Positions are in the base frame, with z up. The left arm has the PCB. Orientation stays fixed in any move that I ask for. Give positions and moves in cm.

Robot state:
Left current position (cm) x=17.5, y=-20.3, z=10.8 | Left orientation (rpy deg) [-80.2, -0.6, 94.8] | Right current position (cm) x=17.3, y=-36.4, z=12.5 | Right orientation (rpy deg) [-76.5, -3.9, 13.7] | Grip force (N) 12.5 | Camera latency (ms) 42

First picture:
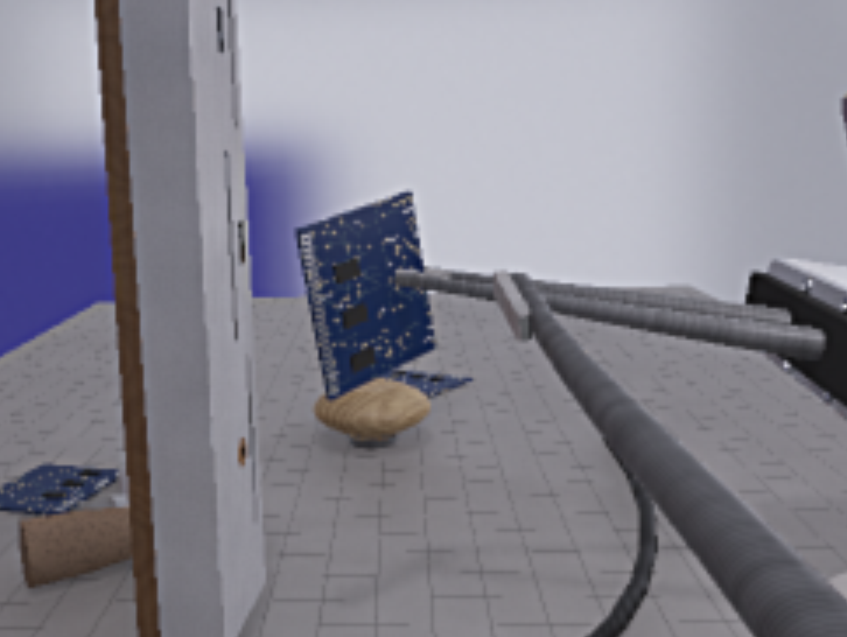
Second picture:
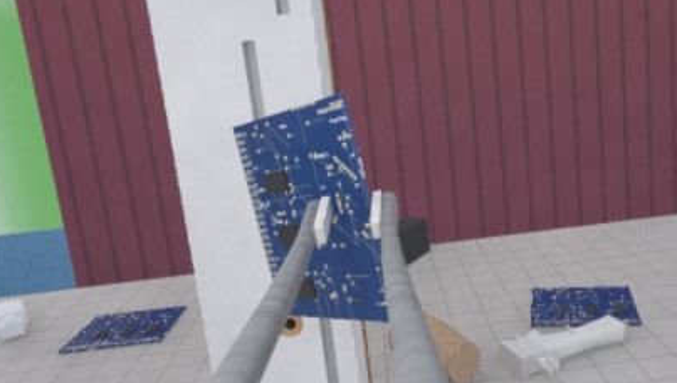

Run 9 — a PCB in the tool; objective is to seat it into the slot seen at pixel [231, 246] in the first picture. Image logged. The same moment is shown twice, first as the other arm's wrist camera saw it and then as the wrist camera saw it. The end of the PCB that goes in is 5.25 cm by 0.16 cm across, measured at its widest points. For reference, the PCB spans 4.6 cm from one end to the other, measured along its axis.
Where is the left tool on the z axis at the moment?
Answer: 10.8
